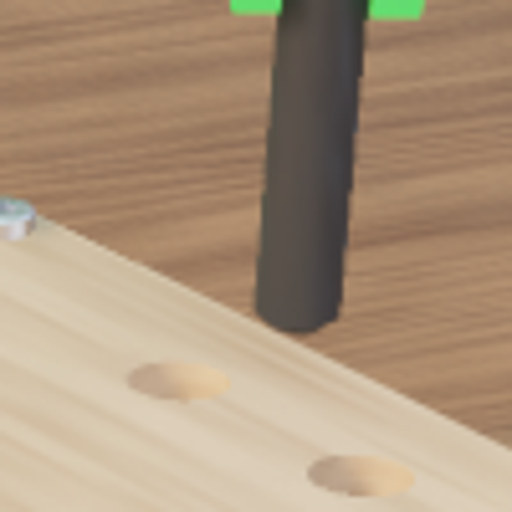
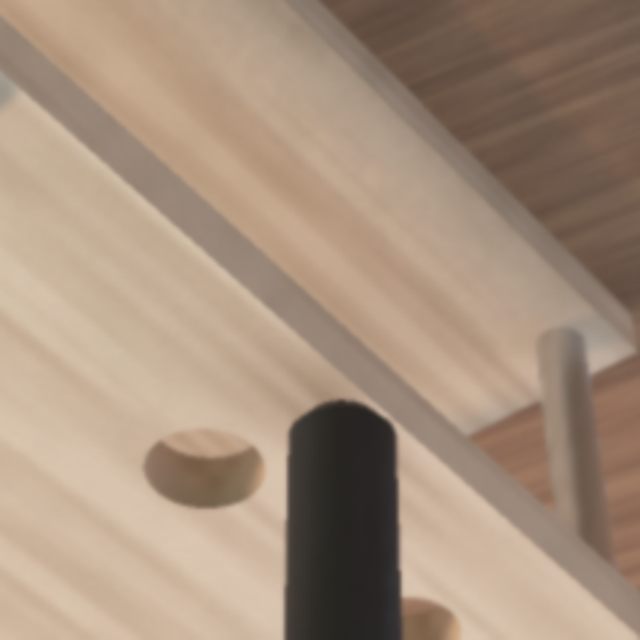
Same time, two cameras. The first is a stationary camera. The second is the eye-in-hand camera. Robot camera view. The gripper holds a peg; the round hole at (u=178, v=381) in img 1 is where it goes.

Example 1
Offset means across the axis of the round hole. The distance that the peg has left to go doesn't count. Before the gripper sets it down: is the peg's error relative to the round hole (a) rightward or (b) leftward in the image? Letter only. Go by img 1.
a
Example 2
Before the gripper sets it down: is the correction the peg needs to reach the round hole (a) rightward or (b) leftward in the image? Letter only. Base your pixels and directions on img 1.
b
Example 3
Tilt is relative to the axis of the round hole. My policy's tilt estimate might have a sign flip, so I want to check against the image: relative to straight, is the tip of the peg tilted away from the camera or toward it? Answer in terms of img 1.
The tip is tilted away from the camera.
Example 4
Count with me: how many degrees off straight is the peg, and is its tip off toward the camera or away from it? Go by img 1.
7 degrees, away from the camera.
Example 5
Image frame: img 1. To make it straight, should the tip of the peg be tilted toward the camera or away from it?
The tip should be tilted 7° toward the camera.
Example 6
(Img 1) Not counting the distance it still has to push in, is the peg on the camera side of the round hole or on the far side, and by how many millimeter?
On the far side, 9.6 mm.
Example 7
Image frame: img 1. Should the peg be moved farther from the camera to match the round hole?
No
